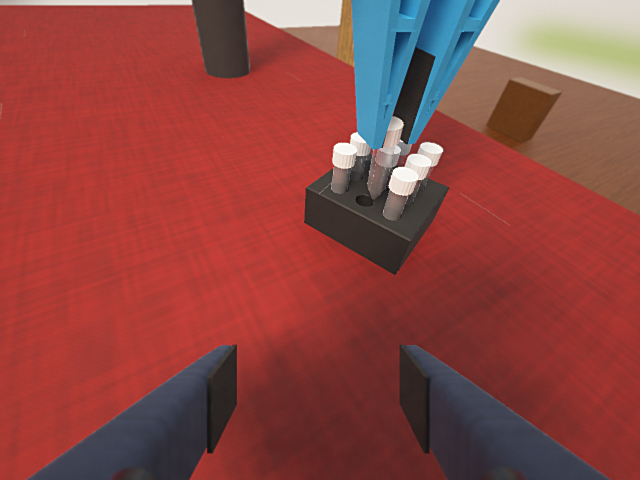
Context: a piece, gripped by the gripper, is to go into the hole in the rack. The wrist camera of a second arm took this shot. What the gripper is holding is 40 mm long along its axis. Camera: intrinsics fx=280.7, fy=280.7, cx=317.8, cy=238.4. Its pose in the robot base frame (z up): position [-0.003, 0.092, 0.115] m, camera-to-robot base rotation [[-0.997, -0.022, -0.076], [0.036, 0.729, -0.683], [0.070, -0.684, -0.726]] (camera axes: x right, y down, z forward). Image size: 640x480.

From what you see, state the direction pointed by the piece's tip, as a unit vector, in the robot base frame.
[-0.08, -0.09, -0.99]

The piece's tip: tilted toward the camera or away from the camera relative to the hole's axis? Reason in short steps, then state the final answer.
If it were straight, the piece would be seen about 54° from end-on
It's seen about 47° from end-on
Its back end leans 54 - 47 = 7° toward the camera, so its tip points away from the camera
So: Away

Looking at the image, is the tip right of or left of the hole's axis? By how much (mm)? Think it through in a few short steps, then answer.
Tip at (374, 197), hole at (364, 200)
Gap along the axis ≈ 2.1 mm
Pushed straight in, it lands at (373, 201)
Its miss has a component of 8.4 px right
Scale that way ≈ 1.99 px/mm
Offset = 8.4 / 1.99 = 4.2 mm
So: Right, 4.2 mm

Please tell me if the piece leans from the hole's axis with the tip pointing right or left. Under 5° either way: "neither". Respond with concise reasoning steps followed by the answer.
Tip at (374, 197)
30 mm back along its center line: (384, 145)
If it were straight, that would be at (389, 142)
The difference has a component of 3.6 px left
At about 2.4 px/mm, that's 3.6 / 2.4 = 1.5 mm
Its back end leans asin(1.5 / 30) = 3° that way, so its tip points right
So: neither

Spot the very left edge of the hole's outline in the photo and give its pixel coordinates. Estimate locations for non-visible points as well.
(355, 198)

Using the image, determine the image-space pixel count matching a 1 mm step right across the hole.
2.0

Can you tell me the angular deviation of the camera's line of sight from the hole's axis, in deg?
53°

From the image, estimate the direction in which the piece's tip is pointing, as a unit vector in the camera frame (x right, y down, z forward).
[0.01, 0.61, 0.79]
